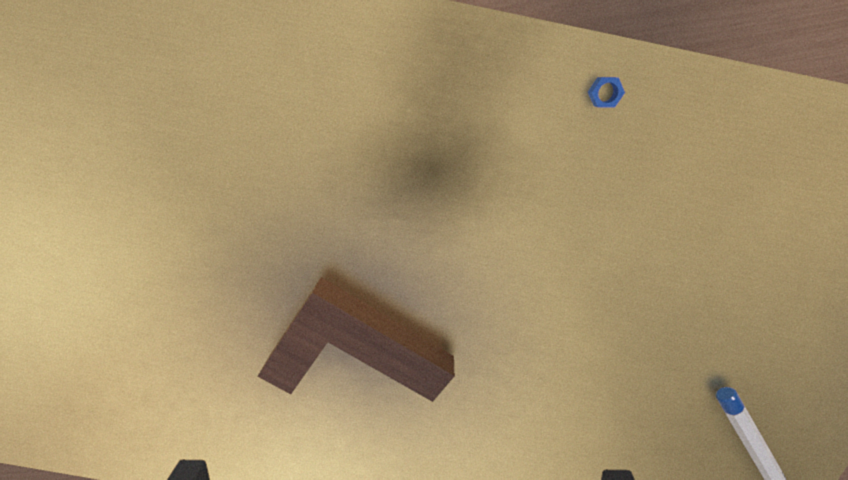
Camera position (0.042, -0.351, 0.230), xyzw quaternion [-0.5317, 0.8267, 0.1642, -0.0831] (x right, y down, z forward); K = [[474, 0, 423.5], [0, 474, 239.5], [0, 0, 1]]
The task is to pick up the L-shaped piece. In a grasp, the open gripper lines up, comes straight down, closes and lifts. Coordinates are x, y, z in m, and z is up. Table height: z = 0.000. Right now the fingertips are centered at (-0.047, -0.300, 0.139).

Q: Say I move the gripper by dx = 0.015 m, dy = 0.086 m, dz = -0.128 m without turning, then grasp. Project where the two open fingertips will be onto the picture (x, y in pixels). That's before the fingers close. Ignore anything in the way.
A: (172, 307) and (358, 309)

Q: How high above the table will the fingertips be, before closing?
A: 0.011 m

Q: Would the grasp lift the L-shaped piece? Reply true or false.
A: false
